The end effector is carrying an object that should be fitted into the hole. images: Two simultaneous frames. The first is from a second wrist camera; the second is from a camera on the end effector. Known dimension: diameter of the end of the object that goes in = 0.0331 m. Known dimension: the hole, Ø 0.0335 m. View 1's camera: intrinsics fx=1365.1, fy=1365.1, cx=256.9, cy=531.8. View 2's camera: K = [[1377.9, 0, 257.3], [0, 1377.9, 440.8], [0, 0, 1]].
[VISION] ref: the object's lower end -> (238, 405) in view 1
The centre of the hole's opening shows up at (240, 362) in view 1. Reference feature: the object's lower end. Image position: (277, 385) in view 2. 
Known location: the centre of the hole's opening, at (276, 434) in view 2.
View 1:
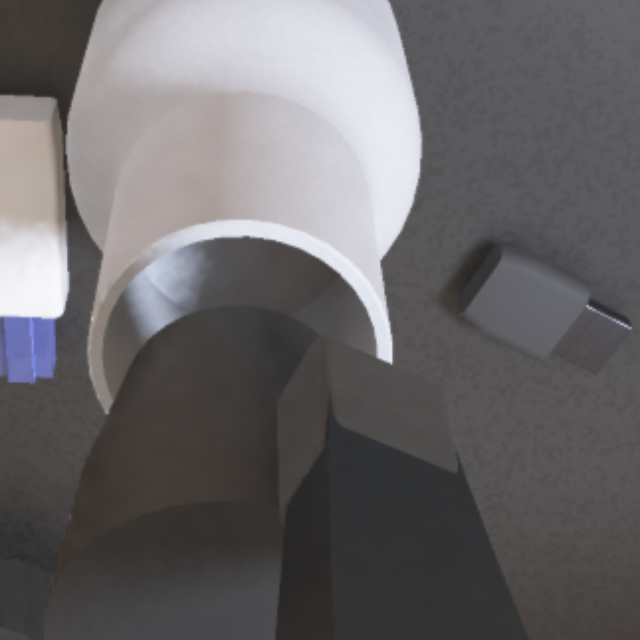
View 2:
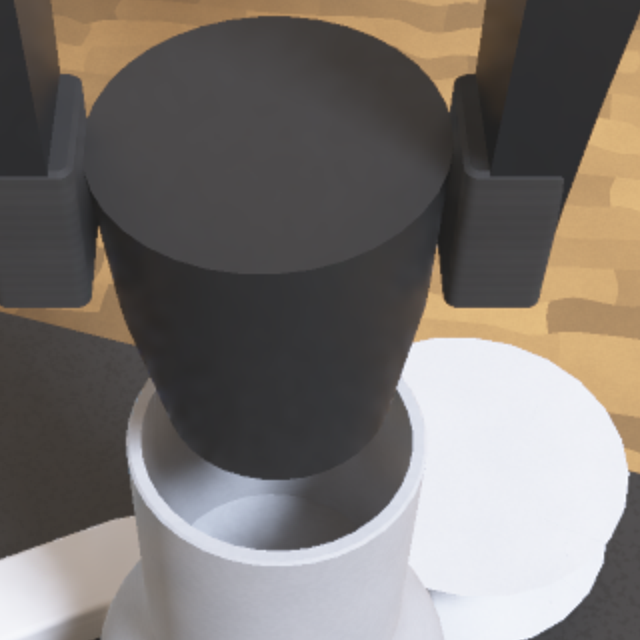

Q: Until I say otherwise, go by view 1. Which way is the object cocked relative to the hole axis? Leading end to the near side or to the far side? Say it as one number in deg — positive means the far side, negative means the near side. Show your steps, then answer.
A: Leading end at (238, 405)
30 mm back along its center line: (232, 581)
If it were straight, that would be at (234, 572)
The difference has a component of 9.0 px to the far side
At about 7.7 px/mm, that's 9.0 / 7.7 = 1.2 mm
Its back end leans asin(1.2 / 30) = 2° that way, so its leading end points to the near side
Final answer: -2
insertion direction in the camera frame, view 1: [0.00, -0.62, 0.78]
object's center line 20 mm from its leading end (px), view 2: (272, 270)
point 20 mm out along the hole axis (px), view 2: (278, 328)
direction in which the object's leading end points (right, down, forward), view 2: [0.04, 0.57, 0.82]
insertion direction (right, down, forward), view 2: [0.00, 0.58, 0.81]
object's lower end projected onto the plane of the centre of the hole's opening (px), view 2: (277, 433)
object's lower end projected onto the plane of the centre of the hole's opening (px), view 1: (239, 361)
